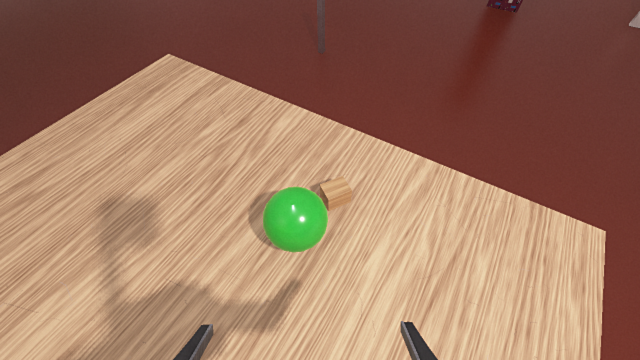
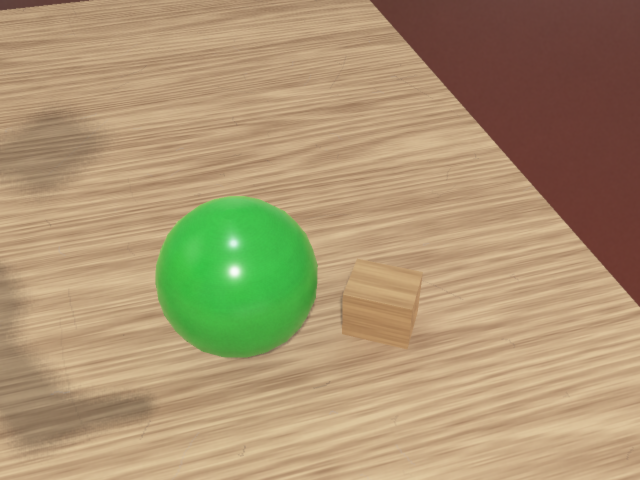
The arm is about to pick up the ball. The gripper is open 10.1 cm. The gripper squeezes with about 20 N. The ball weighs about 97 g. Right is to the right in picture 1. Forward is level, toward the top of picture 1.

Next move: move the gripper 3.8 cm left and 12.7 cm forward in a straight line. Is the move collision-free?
Yes.
